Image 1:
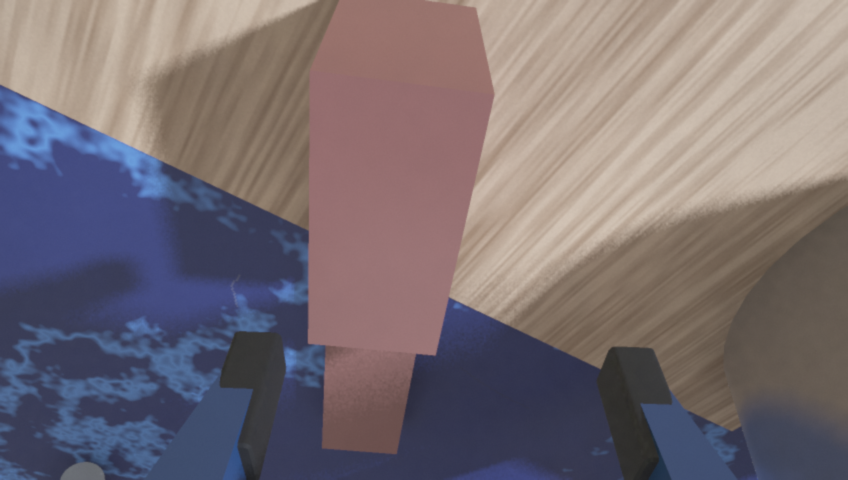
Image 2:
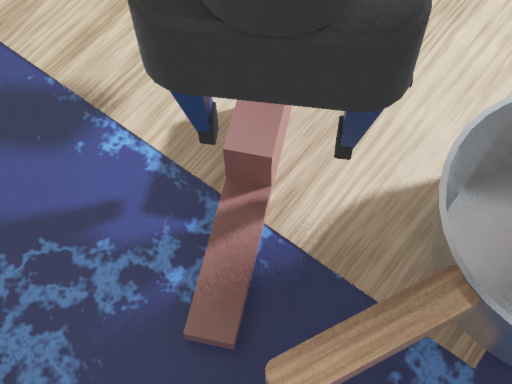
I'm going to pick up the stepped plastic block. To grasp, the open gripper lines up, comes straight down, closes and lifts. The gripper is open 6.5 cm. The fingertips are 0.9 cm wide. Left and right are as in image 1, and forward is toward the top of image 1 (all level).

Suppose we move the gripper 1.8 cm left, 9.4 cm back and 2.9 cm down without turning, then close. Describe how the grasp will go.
The fingers miss it, and close on air.
